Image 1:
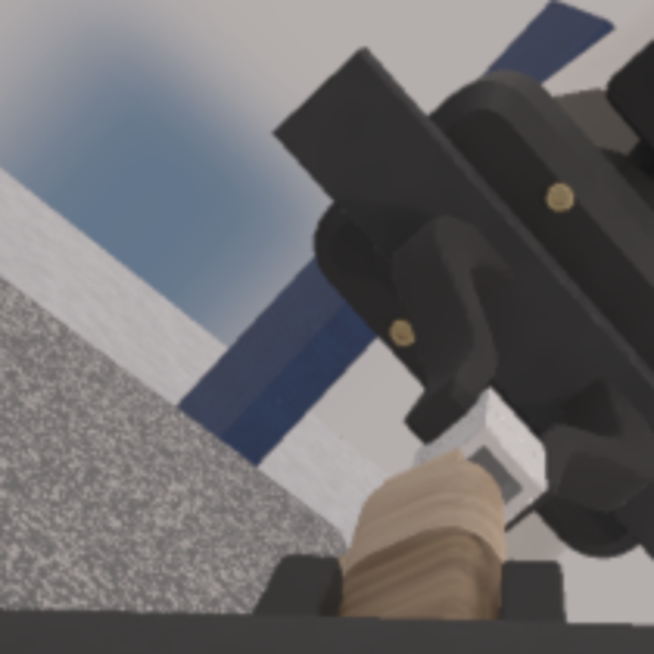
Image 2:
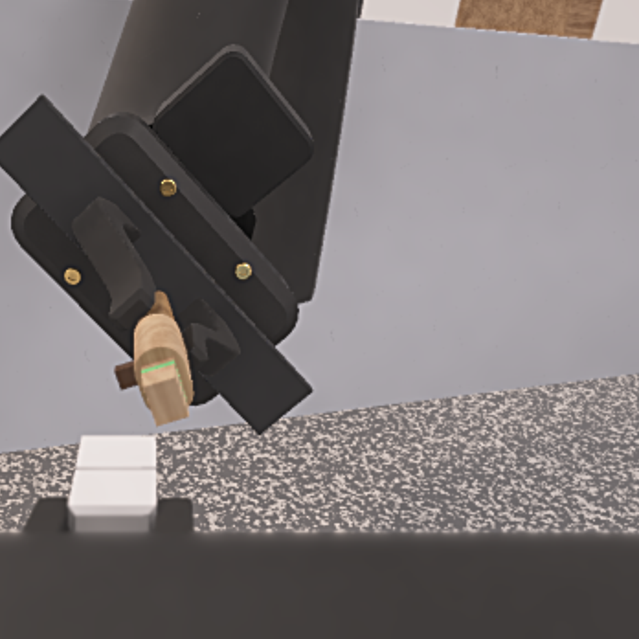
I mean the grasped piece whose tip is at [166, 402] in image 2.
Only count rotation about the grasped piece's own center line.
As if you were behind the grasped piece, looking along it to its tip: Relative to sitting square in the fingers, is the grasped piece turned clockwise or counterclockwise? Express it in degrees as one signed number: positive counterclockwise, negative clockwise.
25

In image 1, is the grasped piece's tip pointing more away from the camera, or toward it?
away

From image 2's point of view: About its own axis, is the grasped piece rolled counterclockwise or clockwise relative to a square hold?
clockwise

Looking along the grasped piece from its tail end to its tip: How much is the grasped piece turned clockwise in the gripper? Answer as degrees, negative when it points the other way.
-25
